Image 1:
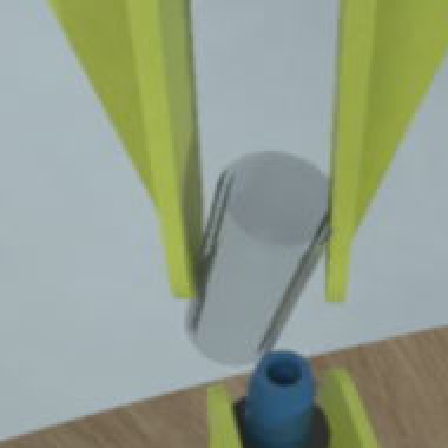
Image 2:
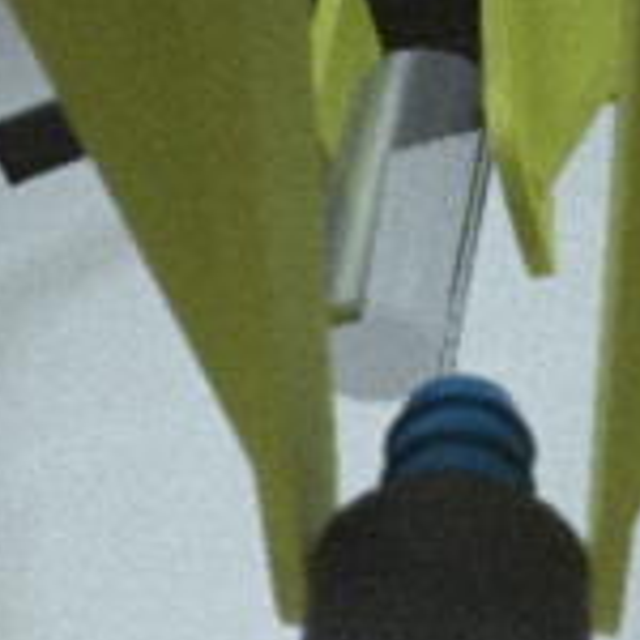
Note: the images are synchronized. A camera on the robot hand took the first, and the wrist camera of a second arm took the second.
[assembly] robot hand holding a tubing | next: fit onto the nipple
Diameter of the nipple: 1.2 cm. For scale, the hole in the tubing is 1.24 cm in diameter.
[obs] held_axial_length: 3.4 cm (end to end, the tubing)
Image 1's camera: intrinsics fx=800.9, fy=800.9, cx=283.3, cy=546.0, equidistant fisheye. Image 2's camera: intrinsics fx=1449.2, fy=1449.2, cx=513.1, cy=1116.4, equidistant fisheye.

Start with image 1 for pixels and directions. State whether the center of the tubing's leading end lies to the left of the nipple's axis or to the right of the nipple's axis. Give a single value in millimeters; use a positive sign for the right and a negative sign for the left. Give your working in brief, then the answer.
Leading end at [232, 322], nipple at [283, 371]
Gap along the axis ≈ 11.8 mm
Pushed straight on, it lands at [231, 368]
Its miss has a component of 52.5 px to the left
Scale that way ≈ 6.1 px/mm
Offset = 52.5 / 6.1 = 8.6 mm
Answer: -8.6
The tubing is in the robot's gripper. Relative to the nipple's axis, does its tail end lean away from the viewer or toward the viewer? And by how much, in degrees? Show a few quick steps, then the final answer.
If it were straight, the tubing would be seen about 40° from end-on
It's seen about 27° from end-on
Its tail end leans 40 - 27 = 13° toward the viewer, so its leading end points away from the viewer
Answer: 13° toward
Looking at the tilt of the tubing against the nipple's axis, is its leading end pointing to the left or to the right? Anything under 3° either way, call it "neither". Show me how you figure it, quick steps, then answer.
Leading end at [232, 322]
30 mm back along its center line: [271, 218]
If it were straight, that would be at [236, 171]
The difference has a component of 39.3 px to the right
At about 8.3 px/mm, that's 39.3 / 8.3 = 4.7 mm
Its tail end leans asin(4.7 / 30) = 9° that way, so its leading end points to the left
Answer: left
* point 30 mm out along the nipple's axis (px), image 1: [298, 241]
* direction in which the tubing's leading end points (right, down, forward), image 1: [-0.21, 0.16, 0.96]
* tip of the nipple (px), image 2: [462, 419]
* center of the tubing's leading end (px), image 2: [370, 356]
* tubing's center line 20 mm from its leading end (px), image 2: [406, 197]
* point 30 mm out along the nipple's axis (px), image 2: [476, 230]
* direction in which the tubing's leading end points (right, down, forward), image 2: [-0.12, 0.98, -0.15]
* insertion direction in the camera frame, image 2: [-0.02, 0.91, -0.41]
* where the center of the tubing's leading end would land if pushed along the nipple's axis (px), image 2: [358, 440]
